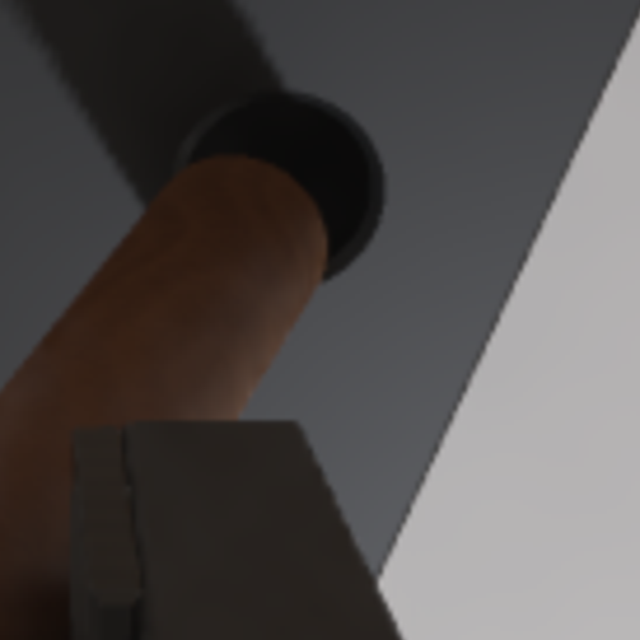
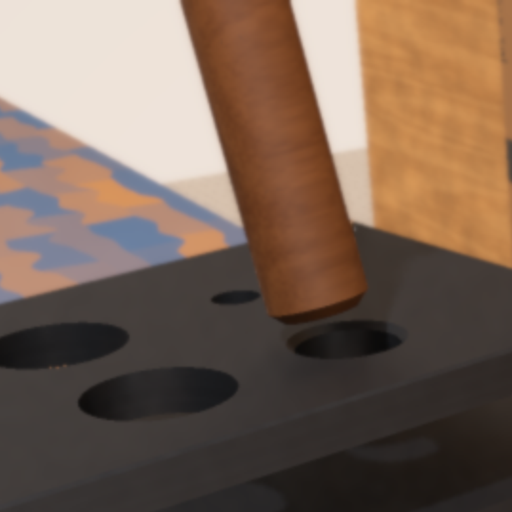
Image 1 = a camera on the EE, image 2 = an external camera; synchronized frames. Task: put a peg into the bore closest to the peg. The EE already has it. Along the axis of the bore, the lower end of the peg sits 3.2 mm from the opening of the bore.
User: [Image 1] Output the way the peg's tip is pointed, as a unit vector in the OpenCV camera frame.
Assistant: [0.34, -0.48, 0.81]
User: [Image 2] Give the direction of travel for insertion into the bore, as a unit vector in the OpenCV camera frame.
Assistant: [0.06, 0.93, 0.36]
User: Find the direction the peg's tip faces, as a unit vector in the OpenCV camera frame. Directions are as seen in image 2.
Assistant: [0.24, 0.94, 0.23]
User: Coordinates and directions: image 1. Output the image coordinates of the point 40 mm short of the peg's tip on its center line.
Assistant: (44, 517)
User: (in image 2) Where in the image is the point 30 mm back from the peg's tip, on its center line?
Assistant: (248, 47)
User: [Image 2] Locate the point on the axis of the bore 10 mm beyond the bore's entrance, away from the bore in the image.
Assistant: (339, 252)
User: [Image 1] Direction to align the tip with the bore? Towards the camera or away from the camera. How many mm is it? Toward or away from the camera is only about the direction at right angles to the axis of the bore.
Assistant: Towards, 1.6 mm
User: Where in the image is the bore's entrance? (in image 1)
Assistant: (276, 193)
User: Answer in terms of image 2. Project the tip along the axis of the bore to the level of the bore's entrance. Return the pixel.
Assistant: (324, 340)
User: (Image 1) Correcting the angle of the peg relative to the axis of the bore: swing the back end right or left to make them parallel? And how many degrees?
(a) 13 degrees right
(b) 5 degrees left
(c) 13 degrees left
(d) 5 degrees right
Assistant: a
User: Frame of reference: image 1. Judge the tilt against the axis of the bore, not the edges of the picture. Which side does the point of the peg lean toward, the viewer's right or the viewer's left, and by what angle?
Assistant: The viewer's right, 13°
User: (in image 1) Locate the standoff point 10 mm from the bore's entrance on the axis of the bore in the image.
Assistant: (274, 253)
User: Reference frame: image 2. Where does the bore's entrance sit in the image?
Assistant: (347, 339)
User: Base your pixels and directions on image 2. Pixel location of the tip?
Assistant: (321, 313)
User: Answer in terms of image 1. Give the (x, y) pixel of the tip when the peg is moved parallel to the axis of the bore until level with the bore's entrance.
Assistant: (243, 216)
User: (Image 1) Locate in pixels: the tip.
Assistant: (242, 235)
